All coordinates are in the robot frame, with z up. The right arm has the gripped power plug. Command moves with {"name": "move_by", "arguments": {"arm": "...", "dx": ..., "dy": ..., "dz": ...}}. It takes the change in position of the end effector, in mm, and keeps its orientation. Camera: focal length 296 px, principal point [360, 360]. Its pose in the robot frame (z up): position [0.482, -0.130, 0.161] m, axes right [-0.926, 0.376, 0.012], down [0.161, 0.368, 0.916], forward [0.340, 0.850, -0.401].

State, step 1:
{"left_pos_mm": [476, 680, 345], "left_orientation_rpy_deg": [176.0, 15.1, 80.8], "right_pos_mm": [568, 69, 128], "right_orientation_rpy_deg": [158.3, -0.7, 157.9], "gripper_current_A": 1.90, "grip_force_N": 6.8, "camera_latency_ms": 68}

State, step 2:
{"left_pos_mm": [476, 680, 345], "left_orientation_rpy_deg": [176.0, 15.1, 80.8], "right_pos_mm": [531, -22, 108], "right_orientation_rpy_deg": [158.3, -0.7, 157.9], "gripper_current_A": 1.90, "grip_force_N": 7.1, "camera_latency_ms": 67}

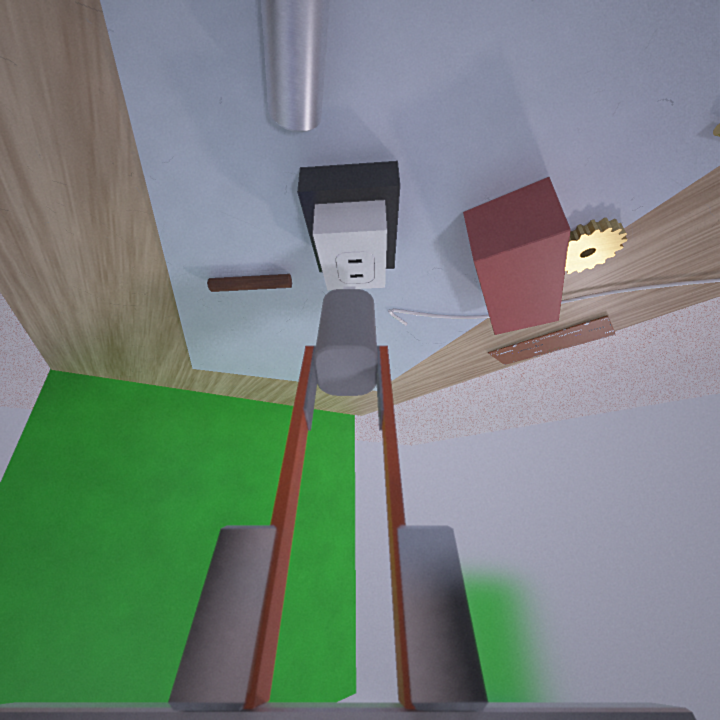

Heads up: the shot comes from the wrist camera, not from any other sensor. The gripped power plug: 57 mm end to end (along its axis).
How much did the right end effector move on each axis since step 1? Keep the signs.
[-37, -91, -20]

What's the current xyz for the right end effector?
[531, -22, 108]

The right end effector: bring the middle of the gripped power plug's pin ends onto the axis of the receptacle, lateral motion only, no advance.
{"name": "move_by", "arguments": {"arm": "right", "dx": -2, "dy": 5, "dz": 0}}
